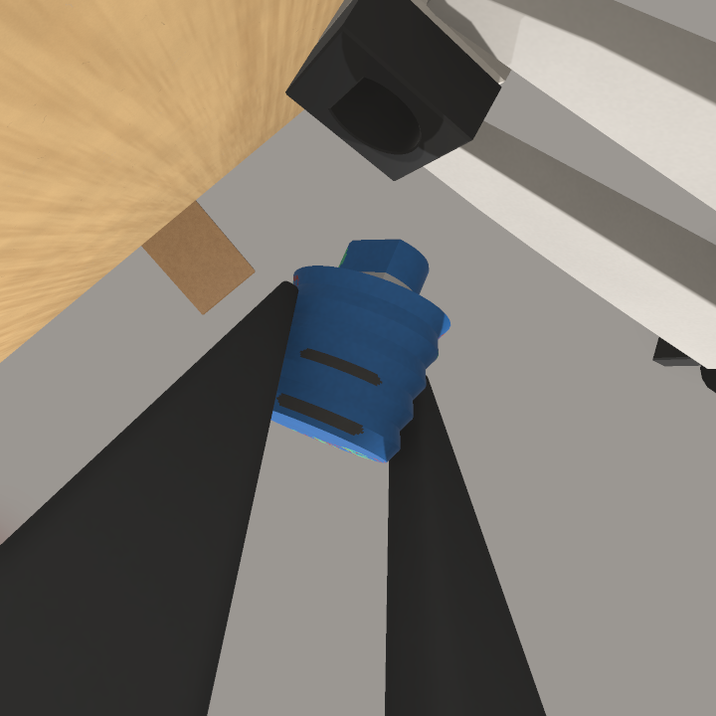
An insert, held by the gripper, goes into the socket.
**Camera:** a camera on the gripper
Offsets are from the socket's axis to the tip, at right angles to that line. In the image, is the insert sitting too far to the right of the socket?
Yes
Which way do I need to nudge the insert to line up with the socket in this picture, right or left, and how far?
Left, 12.6 mm
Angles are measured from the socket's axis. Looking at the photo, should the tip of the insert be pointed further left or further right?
It should be pointed further right.
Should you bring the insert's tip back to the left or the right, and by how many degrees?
The right, 5°
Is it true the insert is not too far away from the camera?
No
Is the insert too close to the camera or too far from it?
Too far
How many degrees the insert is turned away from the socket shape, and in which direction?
18° clockwise
